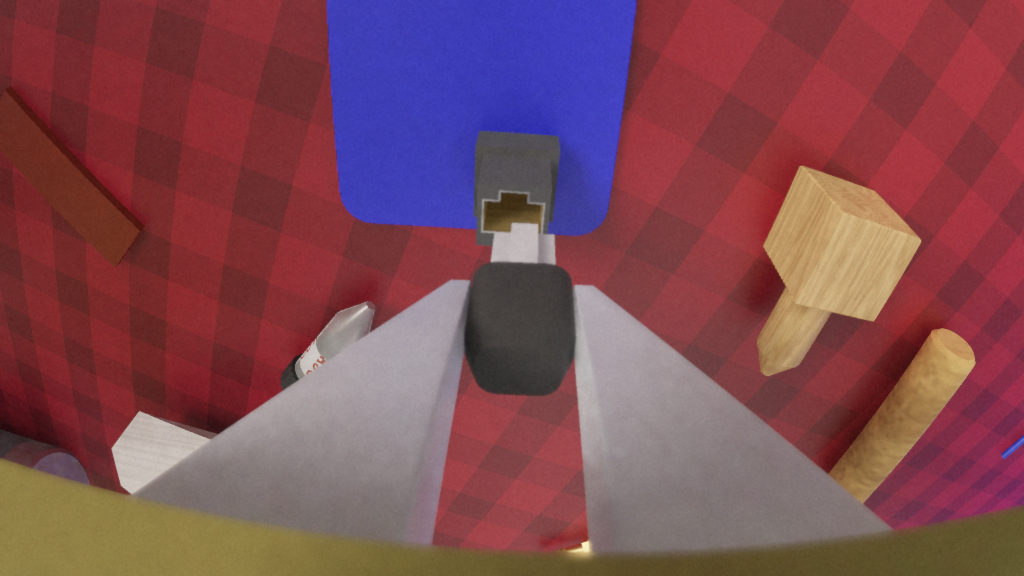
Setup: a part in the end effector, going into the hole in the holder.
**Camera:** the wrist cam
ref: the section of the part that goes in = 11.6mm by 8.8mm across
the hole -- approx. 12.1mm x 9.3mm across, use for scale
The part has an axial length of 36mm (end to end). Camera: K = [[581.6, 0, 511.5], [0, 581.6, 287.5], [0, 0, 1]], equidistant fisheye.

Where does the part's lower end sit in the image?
[523, 247]

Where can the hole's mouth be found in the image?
[512, 217]

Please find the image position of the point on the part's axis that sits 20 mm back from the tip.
[521, 308]

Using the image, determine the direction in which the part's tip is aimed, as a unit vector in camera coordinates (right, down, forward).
[0.04, -0.58, 0.81]

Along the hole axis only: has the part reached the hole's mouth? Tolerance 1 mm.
No

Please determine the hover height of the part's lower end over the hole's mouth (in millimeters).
7.7

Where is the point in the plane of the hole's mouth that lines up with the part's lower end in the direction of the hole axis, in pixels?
[524, 228]

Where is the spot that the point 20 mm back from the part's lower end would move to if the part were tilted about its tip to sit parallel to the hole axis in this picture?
[521, 308]

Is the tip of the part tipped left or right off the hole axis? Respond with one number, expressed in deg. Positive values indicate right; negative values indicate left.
0.0

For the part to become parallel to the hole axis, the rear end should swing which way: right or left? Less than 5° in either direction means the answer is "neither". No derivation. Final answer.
neither

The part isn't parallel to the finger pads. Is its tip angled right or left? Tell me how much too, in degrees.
0.0°

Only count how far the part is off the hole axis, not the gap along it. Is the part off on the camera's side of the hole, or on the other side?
the other side

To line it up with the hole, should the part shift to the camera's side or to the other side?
the camera's side

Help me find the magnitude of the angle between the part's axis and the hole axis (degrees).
0.0

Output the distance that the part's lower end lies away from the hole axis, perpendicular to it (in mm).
3.4
